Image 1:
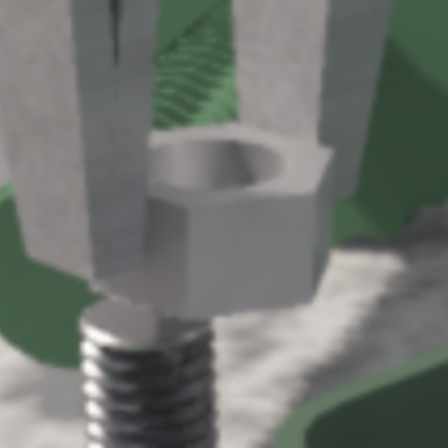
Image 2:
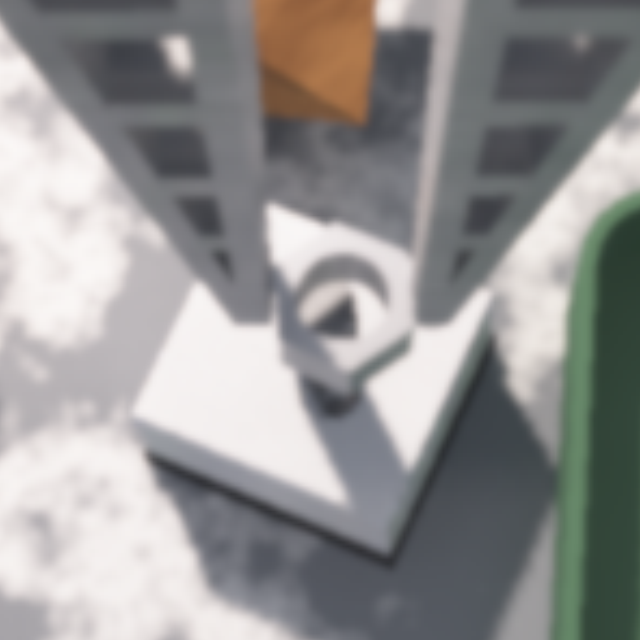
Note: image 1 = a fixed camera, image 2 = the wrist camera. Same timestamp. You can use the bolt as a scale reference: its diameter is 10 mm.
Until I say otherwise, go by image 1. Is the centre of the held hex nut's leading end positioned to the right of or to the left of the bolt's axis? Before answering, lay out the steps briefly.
Leading end at x=211, y=276, bolt at x=147, y=315
Gap along the axis ≈ 3.1 mm
Pushed straight on, it lands at x=212, y=315
Its miss has a component of 65.6 px right
Scale that way ≈ 13.92 px/mm
Offset = 65.6 / 13.92 = 4.7 mm
Answer: right
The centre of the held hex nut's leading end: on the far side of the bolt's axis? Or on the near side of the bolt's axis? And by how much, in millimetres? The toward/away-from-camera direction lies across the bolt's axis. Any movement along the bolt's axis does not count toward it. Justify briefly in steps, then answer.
Image 1: leading end at x=211, y=276, bolt at x=147, y=315
Image 2: leading end at x=342, y=323, bolt at x=318, y=307
Let g be the gap along the axis, d the offset away from image 1's camera, and s the offset to the right in image 1
s ≈ 4.7 mm
In image 1 it looks 2.6 mm out along the axis: 0.92 g + 0.4 d = 2.6
In image 2 it looks 2.6 mm across the axis (right is positive): 0.78 d + 0.62 s = 2.6
Solving: g = 3.0 mm, d = -0.4 mm
Answer: 0.4 mm to the near side
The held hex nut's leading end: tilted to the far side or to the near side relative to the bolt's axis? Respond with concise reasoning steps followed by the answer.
If it were straight, the held hex nut would be seen about 67° from end-on
It's seen about 69° from end-on
Its top leans 69 - 67 = 2° to the far side, so its leading end points to the near side
Answer: near side
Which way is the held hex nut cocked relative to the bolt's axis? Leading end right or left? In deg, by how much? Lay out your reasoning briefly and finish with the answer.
Leading end at x=211, y=276
10 mm back along its center line: x=211, y=143
If it were straight, that would be at x=207, y=145
The difference has a component of 4.8 px right
At about 14.19 px/mm, that's 4.8 / 14.19 = 0.3 mm
Its top leans asin(0.3 / 10) = 2° that way, so its leading end points left
Answer: 2° left
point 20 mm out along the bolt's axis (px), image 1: x=136, y=53
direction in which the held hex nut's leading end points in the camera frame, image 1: [0.00, 0.95, 0.32]
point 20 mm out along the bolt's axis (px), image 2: x=307, y=237
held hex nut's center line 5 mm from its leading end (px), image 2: x=342, y=307
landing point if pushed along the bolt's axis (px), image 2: x=343, y=333
